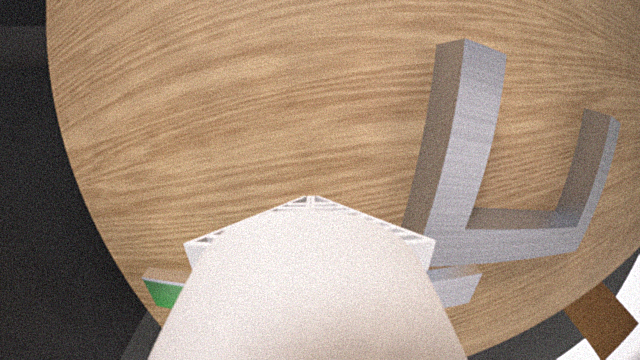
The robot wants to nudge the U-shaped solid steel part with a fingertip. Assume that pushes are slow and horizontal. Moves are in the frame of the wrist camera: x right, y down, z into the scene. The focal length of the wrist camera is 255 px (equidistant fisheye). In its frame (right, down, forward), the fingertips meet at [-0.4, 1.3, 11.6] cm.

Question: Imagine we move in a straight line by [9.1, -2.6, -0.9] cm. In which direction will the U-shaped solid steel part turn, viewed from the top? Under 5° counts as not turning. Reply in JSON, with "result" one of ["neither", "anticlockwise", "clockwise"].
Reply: {"result": "clockwise"}
